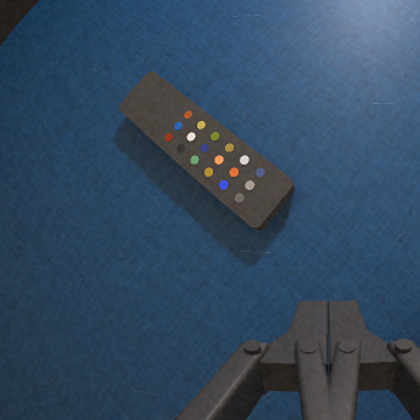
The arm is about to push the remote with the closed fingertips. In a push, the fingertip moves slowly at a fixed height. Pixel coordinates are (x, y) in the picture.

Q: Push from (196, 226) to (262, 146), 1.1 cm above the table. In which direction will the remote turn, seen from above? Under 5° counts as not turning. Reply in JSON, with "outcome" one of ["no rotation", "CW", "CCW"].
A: {"outcome": "CCW"}
